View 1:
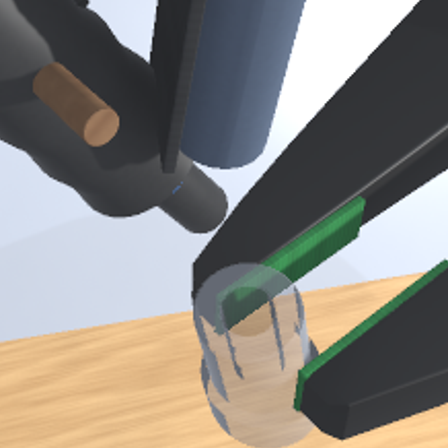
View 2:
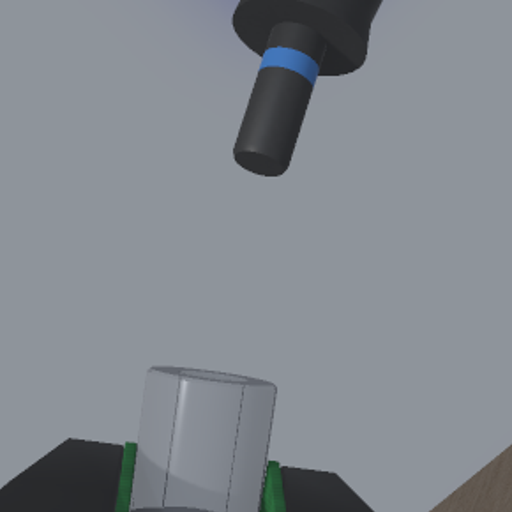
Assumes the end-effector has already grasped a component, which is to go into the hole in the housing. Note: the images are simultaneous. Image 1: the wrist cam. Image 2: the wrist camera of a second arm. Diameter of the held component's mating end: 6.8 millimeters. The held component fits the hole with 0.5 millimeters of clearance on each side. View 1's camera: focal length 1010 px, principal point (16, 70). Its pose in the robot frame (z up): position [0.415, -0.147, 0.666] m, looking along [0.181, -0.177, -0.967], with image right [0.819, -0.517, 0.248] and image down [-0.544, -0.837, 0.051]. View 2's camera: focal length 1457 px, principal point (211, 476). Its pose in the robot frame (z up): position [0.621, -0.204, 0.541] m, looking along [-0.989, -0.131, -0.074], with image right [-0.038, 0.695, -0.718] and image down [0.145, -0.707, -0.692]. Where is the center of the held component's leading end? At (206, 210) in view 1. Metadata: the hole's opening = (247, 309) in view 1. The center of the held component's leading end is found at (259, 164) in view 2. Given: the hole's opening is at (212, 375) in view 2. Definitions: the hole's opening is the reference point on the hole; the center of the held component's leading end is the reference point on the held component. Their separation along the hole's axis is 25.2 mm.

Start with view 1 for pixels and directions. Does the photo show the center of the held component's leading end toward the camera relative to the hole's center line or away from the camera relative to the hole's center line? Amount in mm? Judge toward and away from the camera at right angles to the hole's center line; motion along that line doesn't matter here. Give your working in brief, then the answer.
View 1: tip at (206, 210), hole at (247, 309)
View 2: tip at (259, 164), hole at (212, 375)
Let g be the gap along the axis, d the offset away from view 1's camera, and s the offset to the right in view 1
s ≈ -2.3 mm
In view 1 it looks 12.7 mm out along the axis: 0.47 g + 0.88 d + 0.01 s = 12.7
In view 2 it looks 25.2 mm out along the axis: 1.0 g - 0.04 d - 0.07 s = 25.2
Solving: g = 25.1 mm, d = 1.1 mm
=> away, 1.1 mm

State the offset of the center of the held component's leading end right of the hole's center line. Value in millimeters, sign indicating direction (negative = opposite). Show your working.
Tip at (206, 210), hole at (247, 309)
Gap along the axis ≈ 25.2 mm
Pushed straight in, it lands at (229, 306)
Its miss has a component of 16.3 px left
Scale that way ≈ 7.08 px/mm
Offset = 16.3 / 7.08 = 2.3 mm
=> -2.3

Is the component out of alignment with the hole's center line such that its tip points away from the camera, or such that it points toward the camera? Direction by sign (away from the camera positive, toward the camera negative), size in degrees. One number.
1
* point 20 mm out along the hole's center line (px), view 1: (230, 235)
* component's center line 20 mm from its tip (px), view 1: (120, 137)
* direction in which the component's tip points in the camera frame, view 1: [0.60, 0.50, 0.62]
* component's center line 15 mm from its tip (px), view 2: (295, 50)
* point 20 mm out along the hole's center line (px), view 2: (236, 205)
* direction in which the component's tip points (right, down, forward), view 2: [-0.29, 0.94, -0.19]
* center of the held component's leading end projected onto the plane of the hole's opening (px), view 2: (229, 377)

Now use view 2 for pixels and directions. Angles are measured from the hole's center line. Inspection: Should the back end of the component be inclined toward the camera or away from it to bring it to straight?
The back end should be inclined 20° toward the camera.
